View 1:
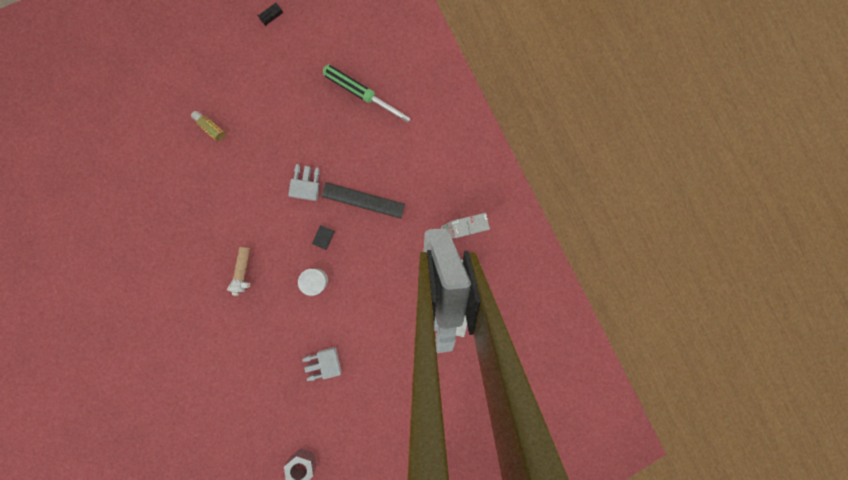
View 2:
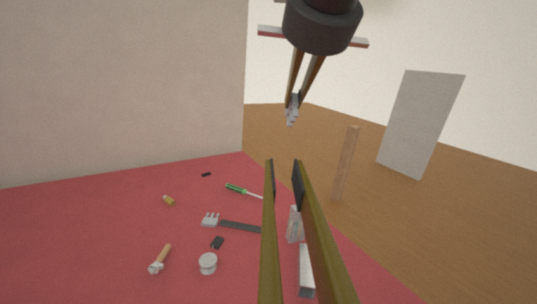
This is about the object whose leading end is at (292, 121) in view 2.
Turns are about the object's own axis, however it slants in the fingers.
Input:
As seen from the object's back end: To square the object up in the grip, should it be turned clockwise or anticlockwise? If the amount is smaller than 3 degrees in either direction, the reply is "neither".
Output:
clockwise
